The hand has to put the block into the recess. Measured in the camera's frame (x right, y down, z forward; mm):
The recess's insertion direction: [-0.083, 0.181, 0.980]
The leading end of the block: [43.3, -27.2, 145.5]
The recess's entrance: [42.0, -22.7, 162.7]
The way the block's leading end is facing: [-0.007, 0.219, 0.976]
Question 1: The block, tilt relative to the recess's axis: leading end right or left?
Right
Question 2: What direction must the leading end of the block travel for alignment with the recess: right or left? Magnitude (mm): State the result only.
Right, 0.1 mm
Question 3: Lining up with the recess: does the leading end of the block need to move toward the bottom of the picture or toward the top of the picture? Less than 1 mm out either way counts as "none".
Down
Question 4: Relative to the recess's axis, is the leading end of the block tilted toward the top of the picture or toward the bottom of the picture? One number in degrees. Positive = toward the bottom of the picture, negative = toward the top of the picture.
2
